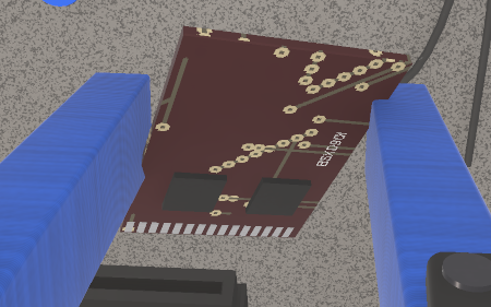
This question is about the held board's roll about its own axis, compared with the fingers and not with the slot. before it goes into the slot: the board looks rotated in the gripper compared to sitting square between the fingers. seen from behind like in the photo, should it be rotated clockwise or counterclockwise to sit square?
clockwise
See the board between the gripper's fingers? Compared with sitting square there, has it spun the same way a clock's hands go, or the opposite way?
It has spun the opposite way to a clock's hands, by 10.4°.
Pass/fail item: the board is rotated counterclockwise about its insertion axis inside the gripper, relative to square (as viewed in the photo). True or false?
True
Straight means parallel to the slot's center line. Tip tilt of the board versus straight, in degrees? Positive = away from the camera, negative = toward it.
+9.2°
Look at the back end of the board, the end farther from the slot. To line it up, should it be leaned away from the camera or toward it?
Away
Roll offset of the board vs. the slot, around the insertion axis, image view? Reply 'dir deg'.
ccw 10.8
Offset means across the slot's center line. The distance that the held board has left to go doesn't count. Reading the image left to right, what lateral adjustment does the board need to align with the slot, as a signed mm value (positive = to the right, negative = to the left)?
-14.7 mm
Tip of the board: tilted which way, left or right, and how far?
16.3° to the left
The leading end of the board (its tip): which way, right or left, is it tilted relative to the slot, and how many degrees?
Left, 16.3°
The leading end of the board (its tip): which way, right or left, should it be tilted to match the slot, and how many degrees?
Right, 16.3°
